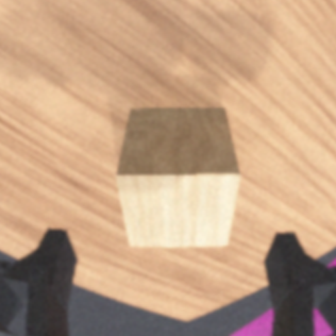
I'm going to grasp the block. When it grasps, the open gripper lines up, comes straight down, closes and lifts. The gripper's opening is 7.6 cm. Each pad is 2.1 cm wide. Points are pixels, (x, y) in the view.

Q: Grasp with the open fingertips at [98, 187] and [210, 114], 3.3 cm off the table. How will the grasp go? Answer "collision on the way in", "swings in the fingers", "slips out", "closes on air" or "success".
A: slips out
